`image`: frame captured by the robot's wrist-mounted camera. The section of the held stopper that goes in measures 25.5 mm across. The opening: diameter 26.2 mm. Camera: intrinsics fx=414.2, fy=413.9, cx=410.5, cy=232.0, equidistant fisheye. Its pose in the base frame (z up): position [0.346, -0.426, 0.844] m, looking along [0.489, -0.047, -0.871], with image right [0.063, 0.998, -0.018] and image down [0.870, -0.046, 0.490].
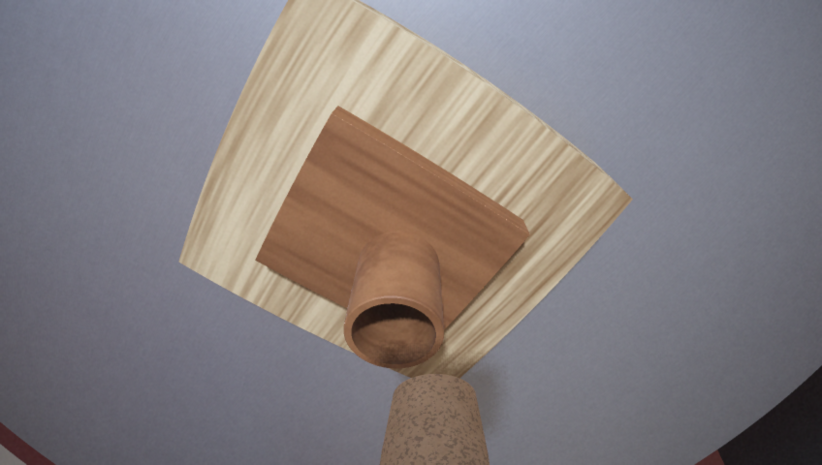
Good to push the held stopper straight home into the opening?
Not yet. Shift the held stopper 12.1 mm left. Then guide it straight in.

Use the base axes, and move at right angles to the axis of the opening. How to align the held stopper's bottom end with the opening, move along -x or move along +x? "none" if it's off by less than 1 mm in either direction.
-x

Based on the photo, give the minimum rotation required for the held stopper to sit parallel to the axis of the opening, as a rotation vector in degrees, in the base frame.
[-1, -2, 0]

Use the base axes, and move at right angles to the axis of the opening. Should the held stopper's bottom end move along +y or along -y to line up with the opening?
-y

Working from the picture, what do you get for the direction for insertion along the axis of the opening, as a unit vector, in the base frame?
[0.00, 0.00, -1.00]
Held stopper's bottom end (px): (434, 399)
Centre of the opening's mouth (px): (393, 336)
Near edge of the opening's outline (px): (392, 303)
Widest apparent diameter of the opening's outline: 85 px
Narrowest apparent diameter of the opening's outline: 60 px
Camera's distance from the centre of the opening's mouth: 12.9 cm
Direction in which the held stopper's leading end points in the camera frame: [0.04, -0.52, 0.85]
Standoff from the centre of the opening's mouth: 24.0 mm
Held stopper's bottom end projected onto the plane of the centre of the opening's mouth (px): (432, 337)
